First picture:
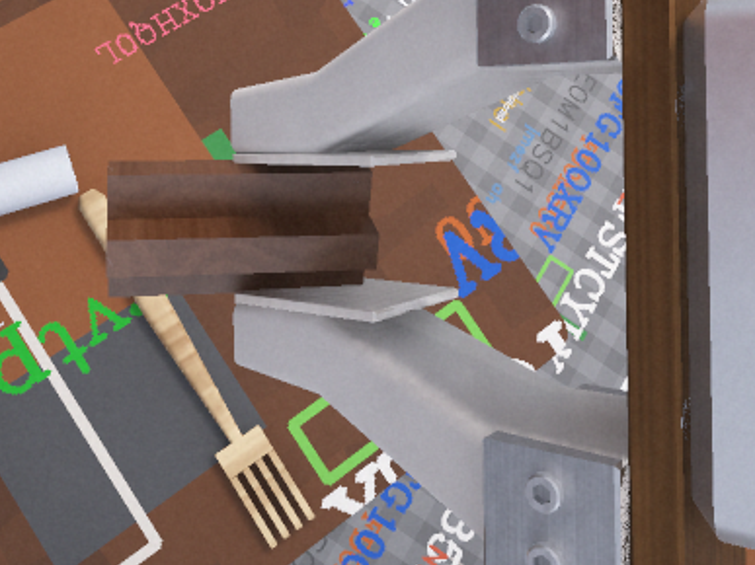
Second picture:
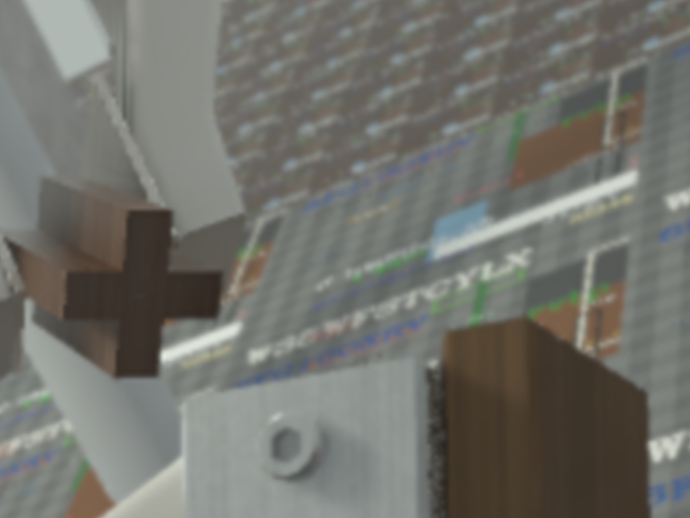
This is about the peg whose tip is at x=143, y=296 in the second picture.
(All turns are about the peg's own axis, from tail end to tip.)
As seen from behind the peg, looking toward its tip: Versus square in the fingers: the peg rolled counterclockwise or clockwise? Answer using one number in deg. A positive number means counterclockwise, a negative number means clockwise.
19
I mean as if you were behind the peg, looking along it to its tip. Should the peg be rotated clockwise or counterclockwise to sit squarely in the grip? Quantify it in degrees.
Clockwise, 19°
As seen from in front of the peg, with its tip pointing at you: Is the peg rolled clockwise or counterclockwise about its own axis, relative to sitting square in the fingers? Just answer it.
Clockwise
